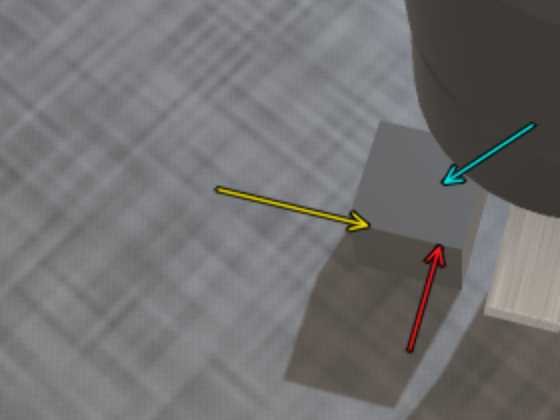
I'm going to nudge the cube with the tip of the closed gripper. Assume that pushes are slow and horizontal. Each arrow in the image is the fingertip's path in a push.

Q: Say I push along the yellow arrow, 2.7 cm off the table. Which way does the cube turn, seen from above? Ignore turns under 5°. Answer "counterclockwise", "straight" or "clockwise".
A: counterclockwise
